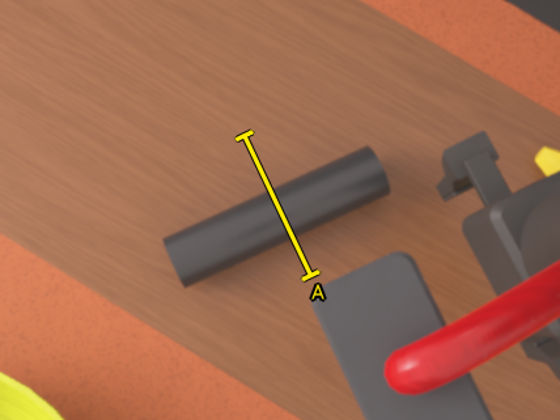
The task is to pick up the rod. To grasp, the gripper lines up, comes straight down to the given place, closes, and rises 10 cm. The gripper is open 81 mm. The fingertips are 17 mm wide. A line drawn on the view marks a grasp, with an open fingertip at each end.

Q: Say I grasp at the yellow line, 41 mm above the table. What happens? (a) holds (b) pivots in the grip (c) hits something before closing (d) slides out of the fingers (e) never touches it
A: e
